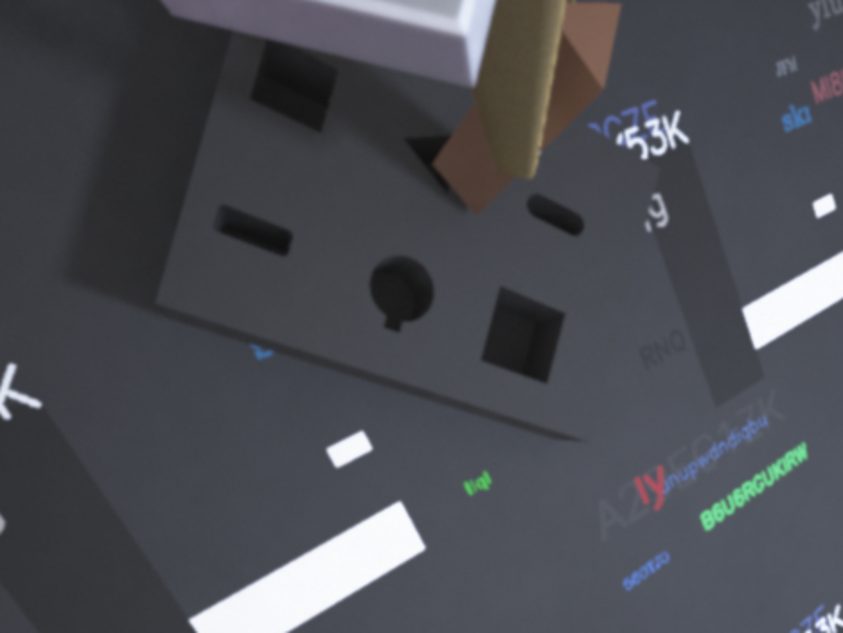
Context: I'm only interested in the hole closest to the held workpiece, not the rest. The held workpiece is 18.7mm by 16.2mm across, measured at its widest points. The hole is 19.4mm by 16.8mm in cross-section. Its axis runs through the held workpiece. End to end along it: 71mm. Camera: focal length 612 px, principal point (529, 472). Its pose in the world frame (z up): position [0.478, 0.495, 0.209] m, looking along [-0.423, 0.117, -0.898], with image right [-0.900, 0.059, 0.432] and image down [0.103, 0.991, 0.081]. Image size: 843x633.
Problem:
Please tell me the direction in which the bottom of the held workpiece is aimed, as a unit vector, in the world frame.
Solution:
[0.01, 0.06, -1.00]
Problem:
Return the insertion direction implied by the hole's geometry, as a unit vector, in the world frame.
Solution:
[0.00, 0.00, -1.00]
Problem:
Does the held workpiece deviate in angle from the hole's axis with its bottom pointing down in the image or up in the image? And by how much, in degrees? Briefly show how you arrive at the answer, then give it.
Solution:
Bottom at (466, 179)
50 mm back along its center line: (541, 89)
If it were straight, that would be at (540, 102)
The difference has a component of 13.7 px up in the image
At about 4.62 px/mm, that's 13.7 / 4.62 = 3.0 mm
Its top leans asin(3.0 / 50) = 3° that way, so its bottom points down in the image
Final answer: Down, 3 deg
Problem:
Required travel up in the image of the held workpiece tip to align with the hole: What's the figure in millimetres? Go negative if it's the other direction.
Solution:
+6.2
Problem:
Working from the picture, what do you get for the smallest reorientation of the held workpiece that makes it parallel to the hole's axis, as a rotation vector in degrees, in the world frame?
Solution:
[-3, 1, 0]
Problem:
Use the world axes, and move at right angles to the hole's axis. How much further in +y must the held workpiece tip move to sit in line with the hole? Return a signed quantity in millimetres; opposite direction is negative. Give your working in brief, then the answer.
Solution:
Move right ≈ -7.8 mm, along [-1.00, 0.06, 0.00]
Move down in the image ≈ -6.2 mm, along [0.06, 1.00, 0.00]
y: -7.8 × 0.06 + -6.2 × 1.0 = -6.7 mm
Final answer: -6.7
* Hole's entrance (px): (438, 156)
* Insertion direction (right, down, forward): [-0.43, -0.08, 0.90]
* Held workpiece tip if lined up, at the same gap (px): (441, 153)
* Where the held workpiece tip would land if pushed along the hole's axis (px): (463, 182)
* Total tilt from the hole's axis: 3 deg
